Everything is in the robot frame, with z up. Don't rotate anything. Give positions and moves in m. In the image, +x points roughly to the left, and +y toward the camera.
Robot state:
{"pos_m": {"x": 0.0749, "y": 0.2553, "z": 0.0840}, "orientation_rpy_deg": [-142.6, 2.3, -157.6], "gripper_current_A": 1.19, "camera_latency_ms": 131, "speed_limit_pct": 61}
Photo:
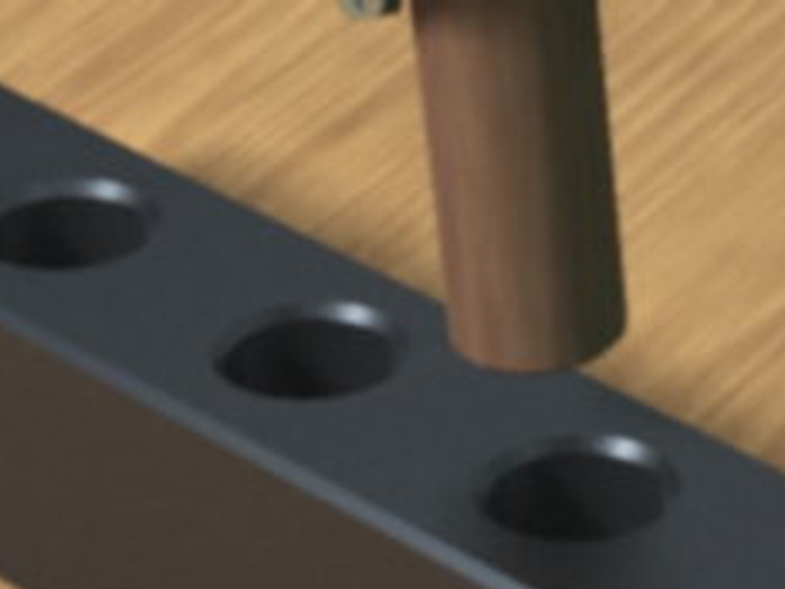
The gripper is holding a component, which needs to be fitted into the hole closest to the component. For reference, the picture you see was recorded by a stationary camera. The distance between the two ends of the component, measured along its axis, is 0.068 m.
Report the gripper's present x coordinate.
0.0749 m
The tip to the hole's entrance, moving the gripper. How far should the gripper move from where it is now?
{"x": -0.0047, "y": 0.0123, "z": -0.0106}
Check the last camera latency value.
131 ms
